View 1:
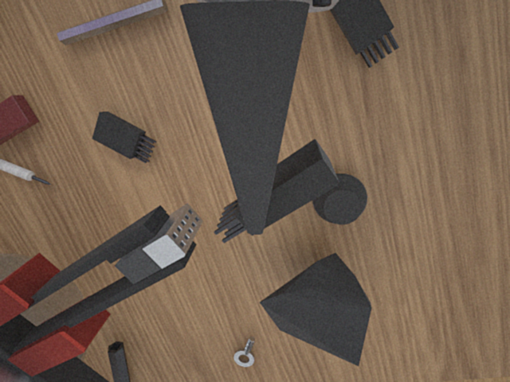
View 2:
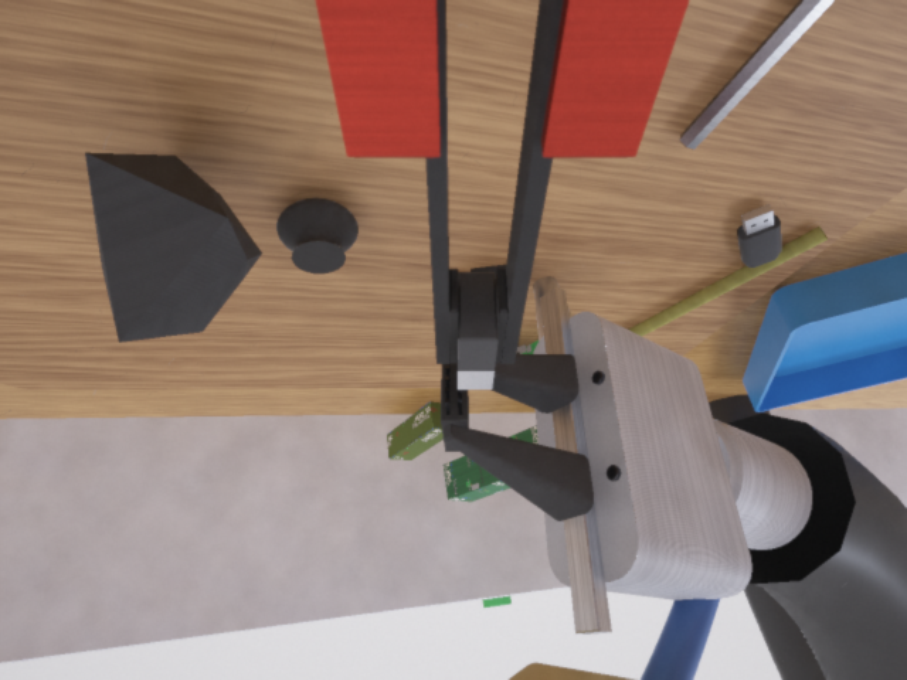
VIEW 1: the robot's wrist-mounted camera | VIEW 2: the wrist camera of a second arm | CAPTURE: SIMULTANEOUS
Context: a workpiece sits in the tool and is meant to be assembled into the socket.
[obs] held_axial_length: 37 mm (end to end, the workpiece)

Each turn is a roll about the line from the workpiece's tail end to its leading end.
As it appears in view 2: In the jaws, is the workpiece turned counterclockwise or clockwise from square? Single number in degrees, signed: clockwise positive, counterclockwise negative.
0.0
